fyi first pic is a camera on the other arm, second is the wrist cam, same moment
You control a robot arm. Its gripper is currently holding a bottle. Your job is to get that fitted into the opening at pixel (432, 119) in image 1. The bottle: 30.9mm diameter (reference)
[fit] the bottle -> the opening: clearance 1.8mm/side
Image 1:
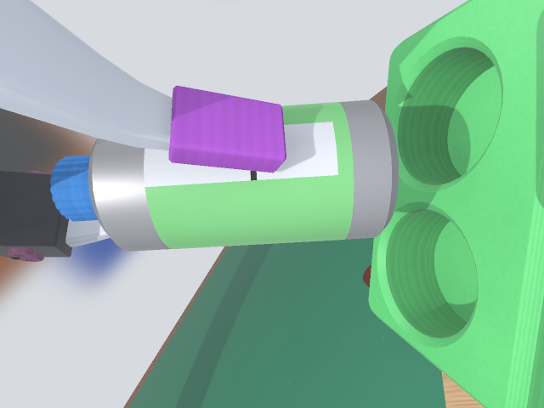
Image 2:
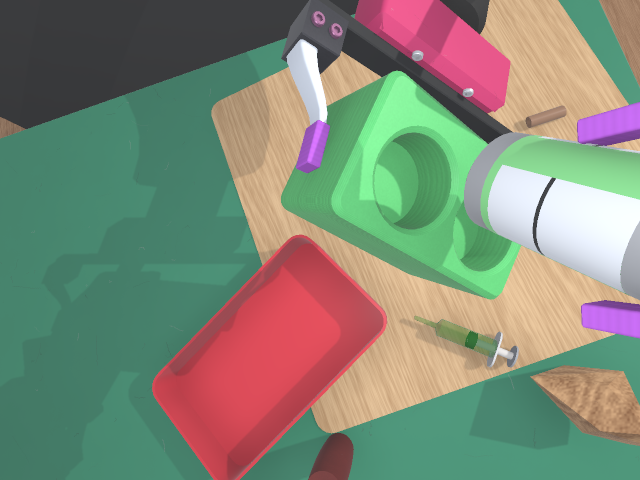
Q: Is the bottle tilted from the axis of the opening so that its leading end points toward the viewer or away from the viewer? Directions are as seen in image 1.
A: Toward
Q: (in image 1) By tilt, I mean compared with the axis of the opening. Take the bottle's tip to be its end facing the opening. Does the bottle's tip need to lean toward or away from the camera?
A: It needs to lean away from the camera.
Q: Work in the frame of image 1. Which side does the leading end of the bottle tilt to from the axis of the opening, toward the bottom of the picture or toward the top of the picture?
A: Up
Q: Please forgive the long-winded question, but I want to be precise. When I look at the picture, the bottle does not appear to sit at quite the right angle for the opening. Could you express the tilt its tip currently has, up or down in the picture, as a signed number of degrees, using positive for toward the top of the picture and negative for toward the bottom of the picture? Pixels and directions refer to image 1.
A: +8°
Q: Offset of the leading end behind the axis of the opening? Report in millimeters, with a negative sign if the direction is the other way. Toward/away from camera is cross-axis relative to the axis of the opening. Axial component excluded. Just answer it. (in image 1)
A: -8.9
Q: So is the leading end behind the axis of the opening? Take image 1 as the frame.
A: No
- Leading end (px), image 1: (376, 170)
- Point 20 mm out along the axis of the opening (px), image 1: (363, 112)
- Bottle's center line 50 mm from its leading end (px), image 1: (161, 183)
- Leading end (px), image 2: (497, 180)
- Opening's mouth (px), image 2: (418, 181)
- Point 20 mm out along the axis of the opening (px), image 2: (461, 179)
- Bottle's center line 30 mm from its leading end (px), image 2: (591, 209)
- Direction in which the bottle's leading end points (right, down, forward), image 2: [-0.38, -0.38, 0.84]
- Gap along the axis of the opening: 19.7 mm
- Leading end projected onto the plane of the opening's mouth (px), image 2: (452, 182)
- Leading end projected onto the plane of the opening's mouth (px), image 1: (447, 173)
